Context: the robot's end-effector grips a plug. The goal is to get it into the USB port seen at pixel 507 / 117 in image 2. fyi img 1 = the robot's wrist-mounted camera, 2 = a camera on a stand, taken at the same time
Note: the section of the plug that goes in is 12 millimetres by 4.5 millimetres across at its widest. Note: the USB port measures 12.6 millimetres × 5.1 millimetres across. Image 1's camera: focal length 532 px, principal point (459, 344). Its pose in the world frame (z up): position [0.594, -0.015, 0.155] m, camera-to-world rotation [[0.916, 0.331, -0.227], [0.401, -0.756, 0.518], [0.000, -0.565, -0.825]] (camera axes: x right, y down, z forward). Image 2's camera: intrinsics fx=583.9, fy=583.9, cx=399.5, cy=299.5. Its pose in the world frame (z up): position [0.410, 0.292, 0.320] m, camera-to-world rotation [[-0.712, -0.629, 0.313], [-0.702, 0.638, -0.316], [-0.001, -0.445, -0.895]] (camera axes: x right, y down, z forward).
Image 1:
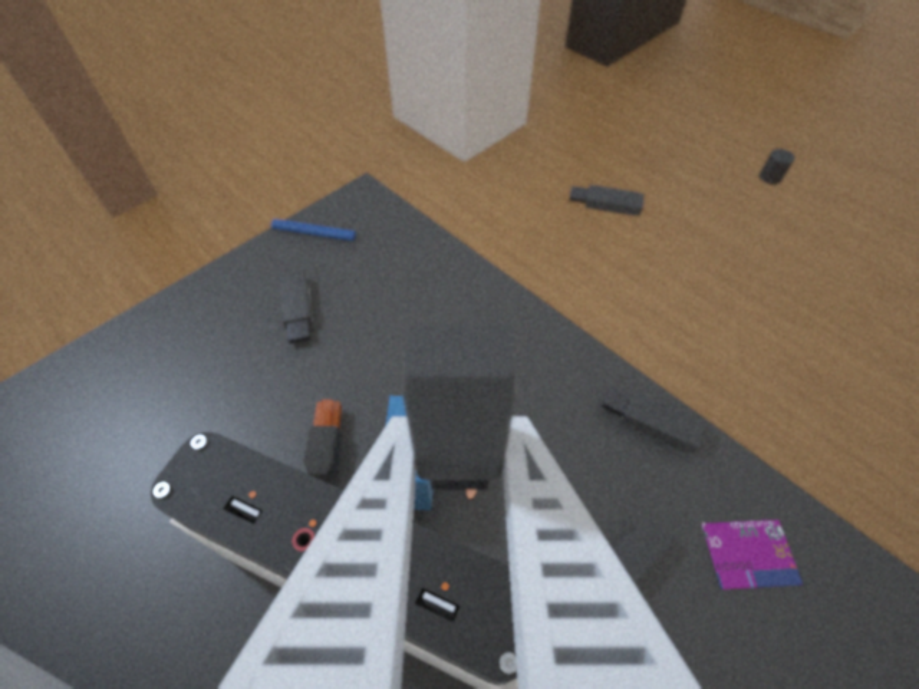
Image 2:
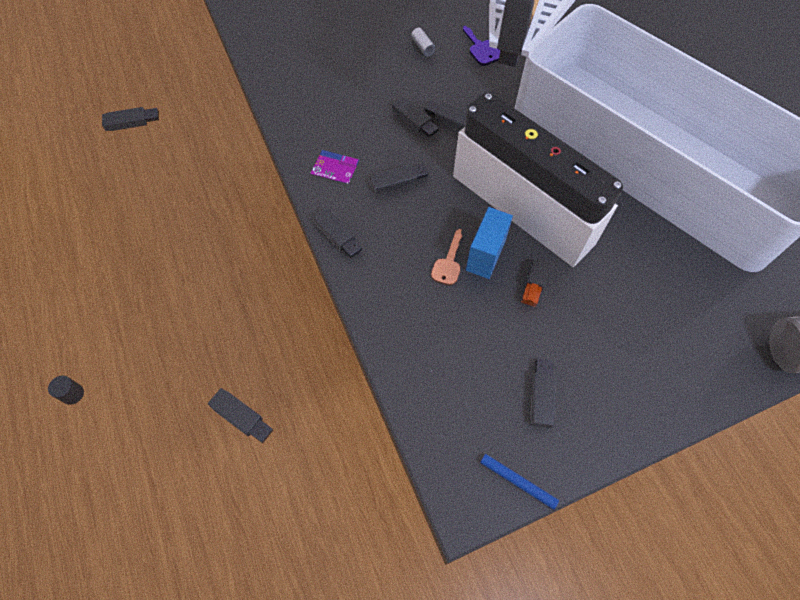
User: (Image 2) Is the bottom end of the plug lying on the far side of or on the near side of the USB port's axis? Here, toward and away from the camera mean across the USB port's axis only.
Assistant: near side
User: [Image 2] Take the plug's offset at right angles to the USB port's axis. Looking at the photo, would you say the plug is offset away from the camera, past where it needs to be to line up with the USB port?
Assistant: No
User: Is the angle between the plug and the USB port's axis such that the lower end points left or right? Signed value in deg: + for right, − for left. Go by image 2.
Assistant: 0
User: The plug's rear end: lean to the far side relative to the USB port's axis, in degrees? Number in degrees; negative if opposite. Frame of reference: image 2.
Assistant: 0
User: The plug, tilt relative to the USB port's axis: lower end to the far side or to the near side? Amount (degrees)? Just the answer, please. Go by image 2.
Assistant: 0°
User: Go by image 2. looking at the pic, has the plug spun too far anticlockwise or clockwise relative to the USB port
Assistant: anticlockwise
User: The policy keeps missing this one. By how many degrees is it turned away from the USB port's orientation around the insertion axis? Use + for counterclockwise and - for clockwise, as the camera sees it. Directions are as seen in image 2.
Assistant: 24°
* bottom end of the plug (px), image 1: (459, 480)
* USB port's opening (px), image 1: (437, 604)
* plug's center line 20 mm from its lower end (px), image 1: (459, 440)
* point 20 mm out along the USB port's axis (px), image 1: (434, 592)
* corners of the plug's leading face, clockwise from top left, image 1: (431, 469), (487, 469), (488, 490), (430, 490)
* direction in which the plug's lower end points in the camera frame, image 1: [0.00, 0.57, 0.83]
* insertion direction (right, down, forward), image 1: [0.00, 0.57, 0.83]
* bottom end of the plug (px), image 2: (507, 63)
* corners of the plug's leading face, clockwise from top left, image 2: (499, 58), (517, 63), (515, 67), (497, 63)
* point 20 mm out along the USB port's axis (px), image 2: (512, 97)
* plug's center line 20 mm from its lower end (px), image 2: (512, 37)
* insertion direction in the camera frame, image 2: [0.00, 0.45, 0.90]
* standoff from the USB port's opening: 61.8 mm
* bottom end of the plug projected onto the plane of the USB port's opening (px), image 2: (494, 129)
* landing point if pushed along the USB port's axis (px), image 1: (459, 551)
